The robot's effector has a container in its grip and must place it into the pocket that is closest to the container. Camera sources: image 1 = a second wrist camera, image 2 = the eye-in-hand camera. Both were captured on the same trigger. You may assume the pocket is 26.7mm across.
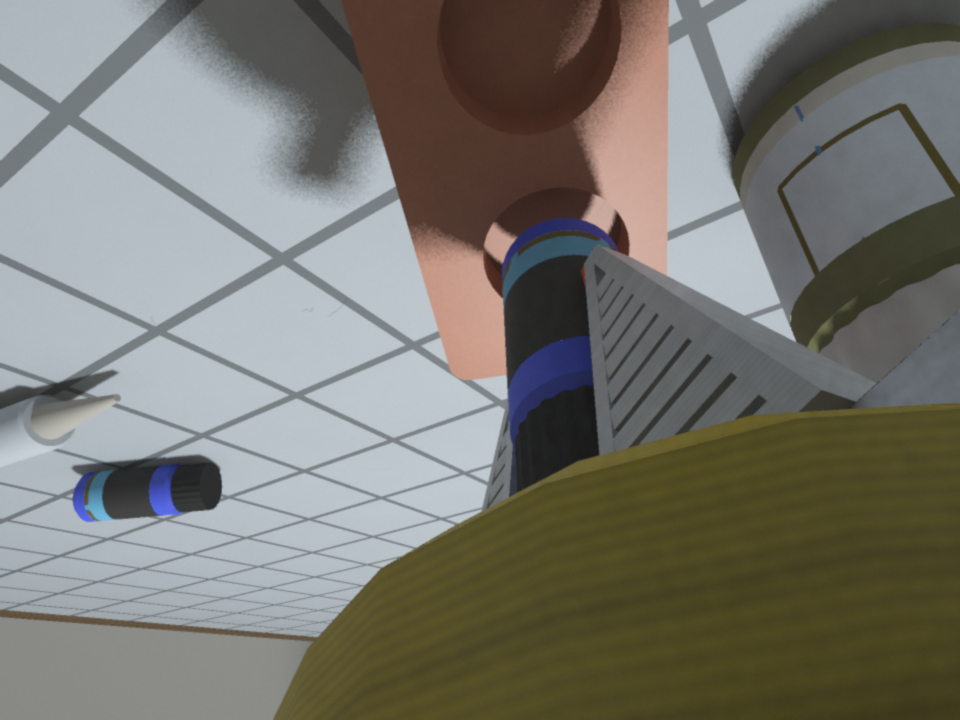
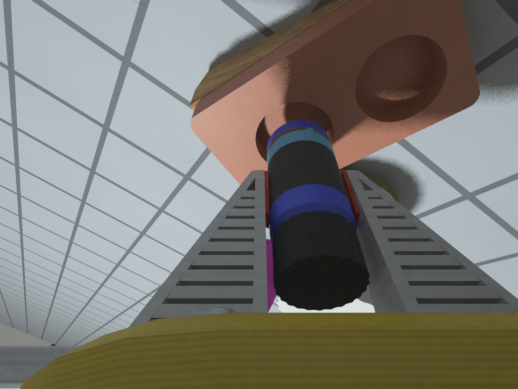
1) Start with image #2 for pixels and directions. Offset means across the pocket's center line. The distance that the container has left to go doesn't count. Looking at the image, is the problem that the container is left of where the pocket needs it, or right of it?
It's right of it.

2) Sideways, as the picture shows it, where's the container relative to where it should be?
Too far right

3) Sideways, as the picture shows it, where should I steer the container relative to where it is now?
Further left
